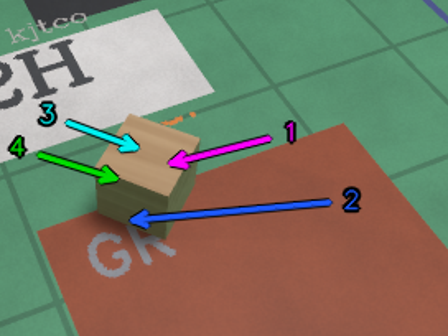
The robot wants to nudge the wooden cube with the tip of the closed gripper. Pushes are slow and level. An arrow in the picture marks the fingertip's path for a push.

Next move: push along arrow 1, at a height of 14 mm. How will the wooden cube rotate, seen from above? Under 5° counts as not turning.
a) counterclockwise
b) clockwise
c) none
c
